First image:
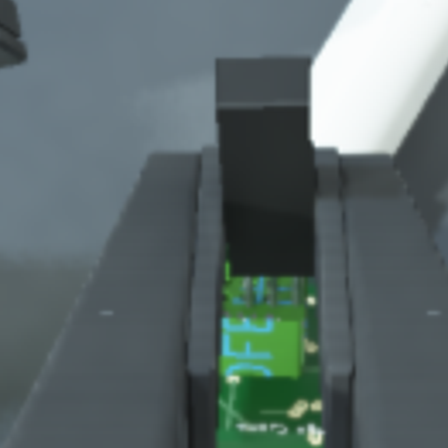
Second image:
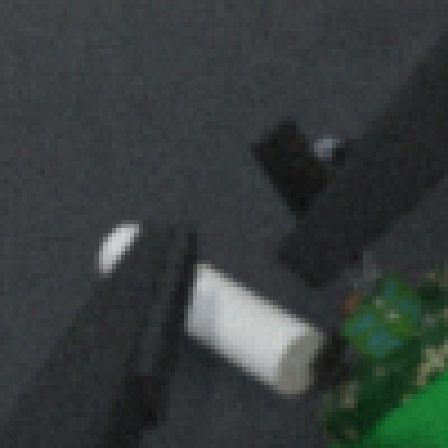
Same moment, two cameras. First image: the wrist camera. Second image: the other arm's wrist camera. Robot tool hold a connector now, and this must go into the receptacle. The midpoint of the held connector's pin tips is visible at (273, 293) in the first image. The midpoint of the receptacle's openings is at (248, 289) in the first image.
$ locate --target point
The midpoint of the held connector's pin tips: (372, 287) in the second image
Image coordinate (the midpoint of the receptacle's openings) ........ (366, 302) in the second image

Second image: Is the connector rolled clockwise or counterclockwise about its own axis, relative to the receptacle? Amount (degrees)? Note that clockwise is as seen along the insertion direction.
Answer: Counterclockwise, 4°

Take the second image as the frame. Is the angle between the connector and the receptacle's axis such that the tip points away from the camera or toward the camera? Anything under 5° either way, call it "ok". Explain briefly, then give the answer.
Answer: If it were straight, the connector would be seen about 80° from end-on
It's seen about 72° from end-on
Its back end leans 80 - 72 = 8° toward the camera, so its tip points away from the camera
So: Away

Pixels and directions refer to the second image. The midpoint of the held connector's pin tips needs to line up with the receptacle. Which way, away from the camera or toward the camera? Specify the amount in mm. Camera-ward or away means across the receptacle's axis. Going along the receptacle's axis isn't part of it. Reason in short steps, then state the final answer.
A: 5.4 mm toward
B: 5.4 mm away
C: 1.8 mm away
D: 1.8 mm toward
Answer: The second image: tip at (372, 287), receptacle at (366, 302)
The first image: tip at (273, 293), receptacle at (248, 289)
Let g be the gap along the axis, d the offset away from the second image's camera, and s the offset downward in the second image
s ≈ -2.6 mm
In the second image it looks 1.0 mm out along the axis: 0.98 g + 0.19 d = 1.0
In the first image it looks 2.7 mm across the axis (right is positive): 0.91 d - 0.42 s = 2.7
Solving: g = 0.7 mm, d = 1.8 mm
So: D

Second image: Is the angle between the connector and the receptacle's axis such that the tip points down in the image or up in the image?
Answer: Down
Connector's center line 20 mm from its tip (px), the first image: (268, 171)
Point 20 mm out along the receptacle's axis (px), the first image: (245, 133)
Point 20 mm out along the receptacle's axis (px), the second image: (281, 223)
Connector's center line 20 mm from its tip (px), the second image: (310, 193)
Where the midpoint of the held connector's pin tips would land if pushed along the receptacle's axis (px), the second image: (375, 289)
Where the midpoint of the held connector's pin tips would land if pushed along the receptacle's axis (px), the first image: (273, 298)
